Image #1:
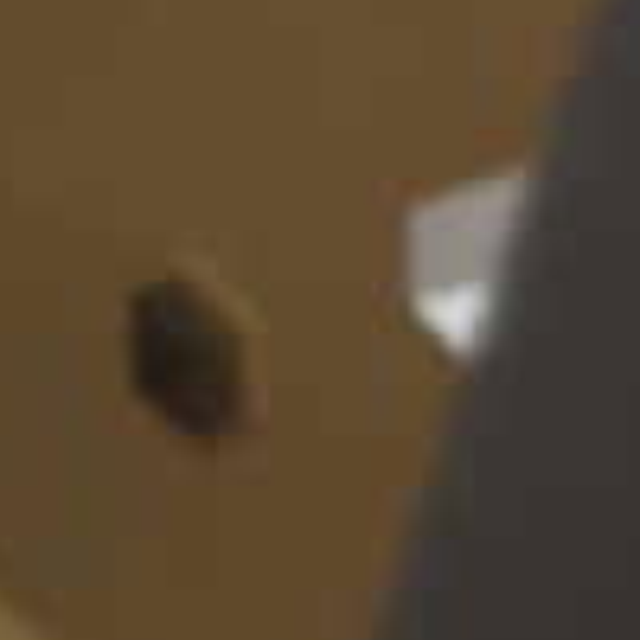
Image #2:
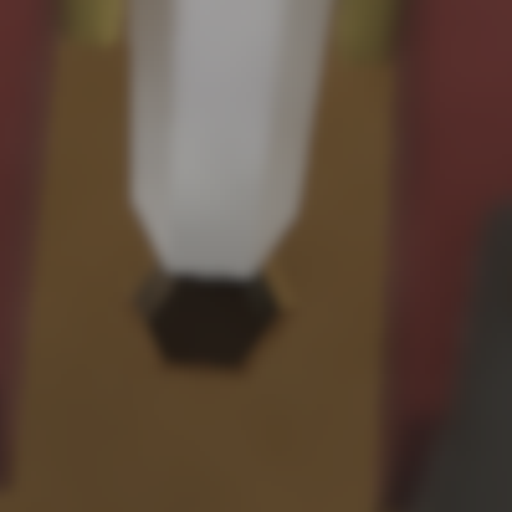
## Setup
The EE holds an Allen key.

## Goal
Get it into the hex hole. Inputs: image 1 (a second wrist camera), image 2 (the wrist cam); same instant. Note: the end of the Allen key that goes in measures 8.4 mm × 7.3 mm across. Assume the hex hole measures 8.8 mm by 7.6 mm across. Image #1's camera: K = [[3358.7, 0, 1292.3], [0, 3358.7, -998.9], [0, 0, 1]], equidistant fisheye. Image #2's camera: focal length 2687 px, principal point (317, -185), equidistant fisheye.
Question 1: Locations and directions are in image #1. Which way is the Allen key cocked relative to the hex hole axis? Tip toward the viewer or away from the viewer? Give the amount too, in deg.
0°
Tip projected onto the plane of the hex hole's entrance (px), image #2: (207, 299)
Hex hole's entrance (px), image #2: (207, 300)
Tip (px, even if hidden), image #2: (214, 209)
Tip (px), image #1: (460, 278)
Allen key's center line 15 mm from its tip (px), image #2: (222, 106)
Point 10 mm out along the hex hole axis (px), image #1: (357, 309)
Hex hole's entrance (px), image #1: (199, 354)
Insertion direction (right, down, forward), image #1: [-0.86, 0.41, 0.28]
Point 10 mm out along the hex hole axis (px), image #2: (211, 246)
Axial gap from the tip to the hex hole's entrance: 16 mm
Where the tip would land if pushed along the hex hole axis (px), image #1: (200, 354)
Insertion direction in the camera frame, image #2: [-0.06, 0.46, 0.89]
